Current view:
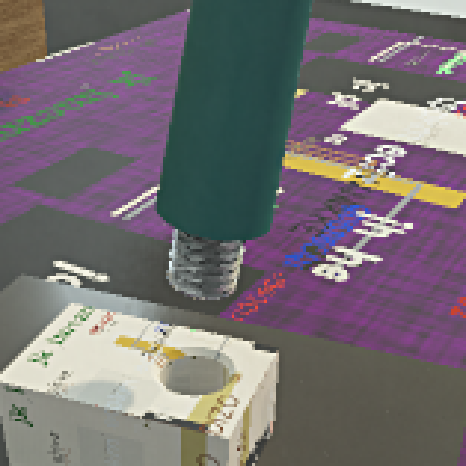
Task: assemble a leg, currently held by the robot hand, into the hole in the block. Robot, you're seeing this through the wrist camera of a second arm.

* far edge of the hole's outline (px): x=194, y=350
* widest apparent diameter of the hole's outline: 70 px
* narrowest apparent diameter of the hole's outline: 41 px
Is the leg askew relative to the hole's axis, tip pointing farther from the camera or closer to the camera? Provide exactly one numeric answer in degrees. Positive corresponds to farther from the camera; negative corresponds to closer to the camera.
0
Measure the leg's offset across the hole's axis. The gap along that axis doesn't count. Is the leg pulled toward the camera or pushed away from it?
pushed
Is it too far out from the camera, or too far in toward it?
Too far out from the camera, 2.4 mm.
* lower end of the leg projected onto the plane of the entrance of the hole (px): x=201, y=364
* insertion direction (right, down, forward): [-0.03, 0.81, 0.59]
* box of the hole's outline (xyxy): [159, 350, 229, 391]
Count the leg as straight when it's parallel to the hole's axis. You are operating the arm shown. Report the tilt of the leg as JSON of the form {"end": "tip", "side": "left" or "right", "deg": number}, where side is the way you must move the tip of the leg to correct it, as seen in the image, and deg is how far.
{"end": "tip", "side": "right", "deg": 9}
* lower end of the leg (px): x=201, y=282
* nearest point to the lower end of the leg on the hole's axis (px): x=194, y=288
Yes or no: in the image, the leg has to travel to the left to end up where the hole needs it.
Yes
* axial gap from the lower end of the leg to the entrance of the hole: 22.4 mm
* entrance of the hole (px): x=194, y=370
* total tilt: 9 degrees
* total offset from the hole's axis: 2.8 mm
